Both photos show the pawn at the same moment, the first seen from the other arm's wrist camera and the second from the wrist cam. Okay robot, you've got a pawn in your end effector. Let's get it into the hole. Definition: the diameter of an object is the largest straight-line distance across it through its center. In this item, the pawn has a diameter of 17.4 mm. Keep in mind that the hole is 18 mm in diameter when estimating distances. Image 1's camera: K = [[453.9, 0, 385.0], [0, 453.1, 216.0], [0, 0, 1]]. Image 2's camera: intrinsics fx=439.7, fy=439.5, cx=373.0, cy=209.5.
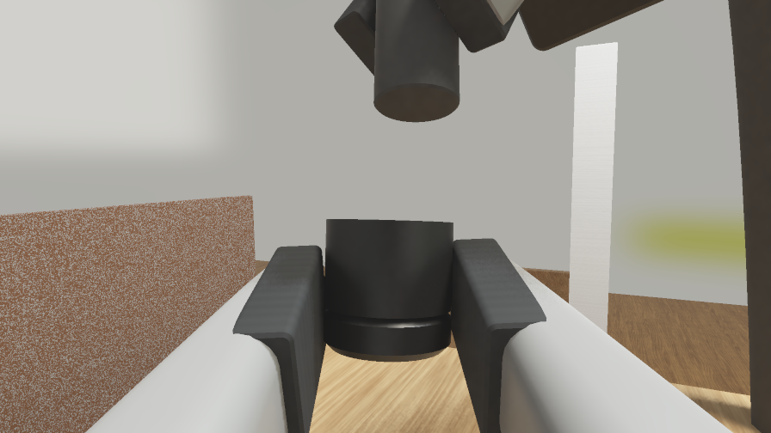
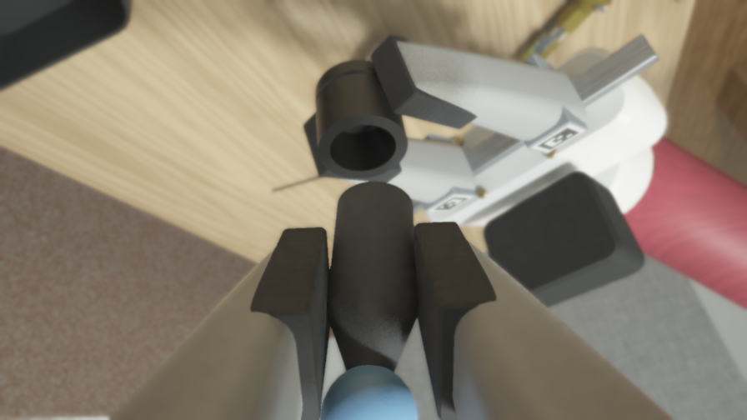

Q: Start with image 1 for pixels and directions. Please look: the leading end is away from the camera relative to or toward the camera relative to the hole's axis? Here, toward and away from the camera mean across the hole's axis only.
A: Away

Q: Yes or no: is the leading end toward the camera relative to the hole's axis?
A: No

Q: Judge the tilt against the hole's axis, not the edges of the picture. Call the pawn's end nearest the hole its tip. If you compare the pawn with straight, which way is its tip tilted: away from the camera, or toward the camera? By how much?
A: Toward the camera, 10 degrees

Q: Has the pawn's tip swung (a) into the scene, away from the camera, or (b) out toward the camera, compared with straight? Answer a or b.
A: b

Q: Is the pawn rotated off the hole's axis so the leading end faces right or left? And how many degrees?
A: Right, 1 deg

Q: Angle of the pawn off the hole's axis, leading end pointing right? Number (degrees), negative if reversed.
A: 1
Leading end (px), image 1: (416, 106)
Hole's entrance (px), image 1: (389, 221)
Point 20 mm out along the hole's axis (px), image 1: (392, 118)
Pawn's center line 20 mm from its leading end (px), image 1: (416, 18)
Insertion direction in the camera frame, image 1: [-0.03, 1.00, -0.03]
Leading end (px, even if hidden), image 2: (375, 206)
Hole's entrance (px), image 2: (363, 149)
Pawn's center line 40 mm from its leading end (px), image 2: (369, 383)
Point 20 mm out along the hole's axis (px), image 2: (371, 209)
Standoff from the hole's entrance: 24 mm
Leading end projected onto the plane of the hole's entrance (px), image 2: (364, 133)
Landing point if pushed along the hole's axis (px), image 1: (413, 222)

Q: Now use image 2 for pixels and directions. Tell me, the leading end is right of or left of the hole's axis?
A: Right

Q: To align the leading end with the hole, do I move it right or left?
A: Left
